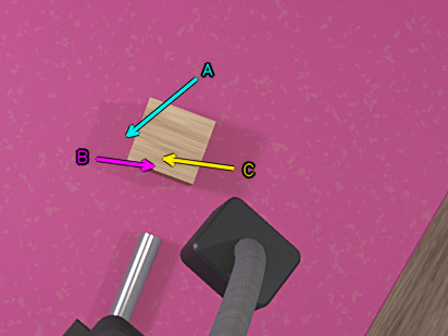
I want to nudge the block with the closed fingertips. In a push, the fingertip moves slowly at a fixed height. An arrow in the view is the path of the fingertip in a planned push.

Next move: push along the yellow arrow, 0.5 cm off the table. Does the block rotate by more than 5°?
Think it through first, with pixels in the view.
The push goes from (233, 168) to (164, 158).
In the view, it goes mostly left.
The center of mass is at (170, 143).
The push's line passes below the center of mass.
Pushing left, below the center of mass, turns it clockwise.
Answer: Yes
